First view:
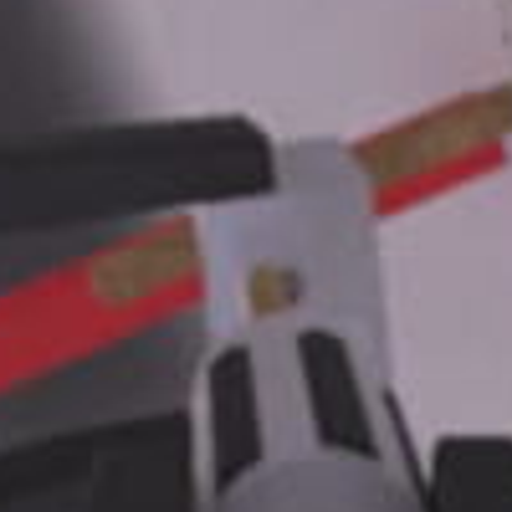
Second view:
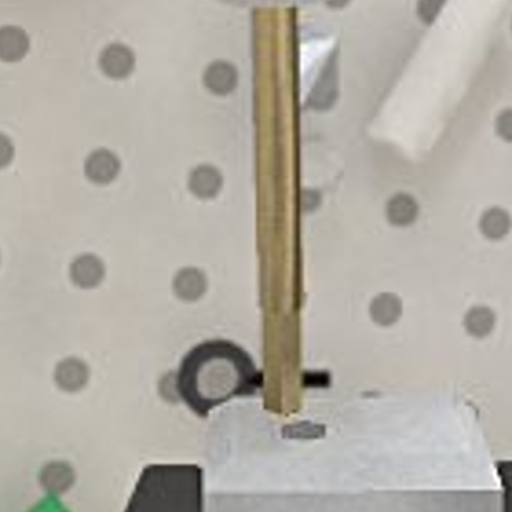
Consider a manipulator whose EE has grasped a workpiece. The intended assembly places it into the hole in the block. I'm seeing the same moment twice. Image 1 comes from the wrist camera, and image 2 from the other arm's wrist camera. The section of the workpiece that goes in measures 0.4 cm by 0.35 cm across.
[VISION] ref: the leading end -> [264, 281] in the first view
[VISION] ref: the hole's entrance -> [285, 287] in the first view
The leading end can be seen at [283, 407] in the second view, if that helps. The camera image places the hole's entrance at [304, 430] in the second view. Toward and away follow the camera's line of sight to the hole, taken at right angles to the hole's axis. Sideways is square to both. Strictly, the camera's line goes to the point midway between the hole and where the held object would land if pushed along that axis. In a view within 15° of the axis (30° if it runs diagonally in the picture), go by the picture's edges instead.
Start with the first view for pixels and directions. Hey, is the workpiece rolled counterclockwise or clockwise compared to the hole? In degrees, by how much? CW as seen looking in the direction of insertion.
Unclear from this view: probably between 21° clockwise and 10° counterclockwise. A closer look or another angle would help.
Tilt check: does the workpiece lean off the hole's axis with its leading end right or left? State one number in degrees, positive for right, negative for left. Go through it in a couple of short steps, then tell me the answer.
Leading end at [264, 281]
50 mm back along its center line: [294, 442]
If it were straight, that would be at [325, 447]
The difference has a component of 27.2 px left
At about 12.85 px/mm, that's 27.2 / 12.85 = 2.1 mm
Its back end leans asin(2.1 / 50) = 2° that way, so its leading end points right
Answer: 2
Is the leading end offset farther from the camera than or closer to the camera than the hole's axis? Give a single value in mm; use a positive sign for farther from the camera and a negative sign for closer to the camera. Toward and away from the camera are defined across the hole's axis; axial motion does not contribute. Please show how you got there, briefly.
The first view: leading end at [264, 281], hole at [285, 287]
The second view: leading end at [283, 407], hole at [304, 430]
Let g be the gap along the axis, d the offset away from the first view's camera, and s the offset to the right in the first view
s ≈ -1.8 mm
In the first view it looks -1.5 mm out along the axis: 0.28 g + 0.96 d + 0.02 s = -1.5
In the second view it looks 2.1 mm out along the axis: 0.91 g + 0.11 d + 0.4 s = 2.1
Solving: g = 3.4 mm, d = -2.5 mm
Answer: -2.5
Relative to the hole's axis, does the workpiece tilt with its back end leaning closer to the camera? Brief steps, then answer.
Leading end at [264, 281]
50 mm back along its center line: [294, 442]
If it were straight, that would be at [325, 447]
The difference has a component of 16.5 px closer to the camera
At about 12.13 px/mm, that's 16.5 / 12.13 = 1.4 mm
Its back end leans asin(1.4 / 50) = 2° that way, so its leading end points farther from the camera
Answer: Yes
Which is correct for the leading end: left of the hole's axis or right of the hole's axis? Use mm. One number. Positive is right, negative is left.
-1.8
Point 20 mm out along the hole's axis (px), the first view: [308, 343]
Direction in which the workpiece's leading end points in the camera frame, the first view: [-0.03, -0.20, 0.98]
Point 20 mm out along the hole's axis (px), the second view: [304, 225]
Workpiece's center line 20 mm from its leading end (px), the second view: [278, 198]
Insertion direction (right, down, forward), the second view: [0.01, 0.96, 0.28]
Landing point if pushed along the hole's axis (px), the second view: [283, 441]
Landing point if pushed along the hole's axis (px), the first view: [261, 272]
